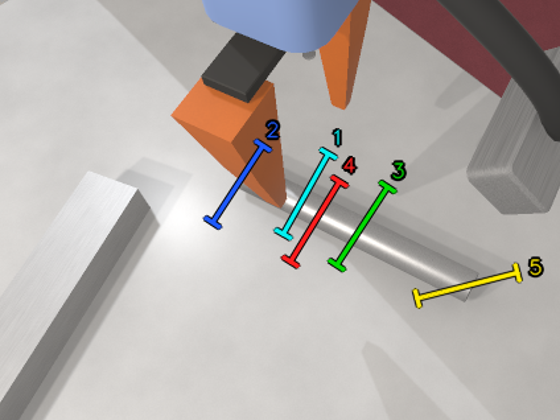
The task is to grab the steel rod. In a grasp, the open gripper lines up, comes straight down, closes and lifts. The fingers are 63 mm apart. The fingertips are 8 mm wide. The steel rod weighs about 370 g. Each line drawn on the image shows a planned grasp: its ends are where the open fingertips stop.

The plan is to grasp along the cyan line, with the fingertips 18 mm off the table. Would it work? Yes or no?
No
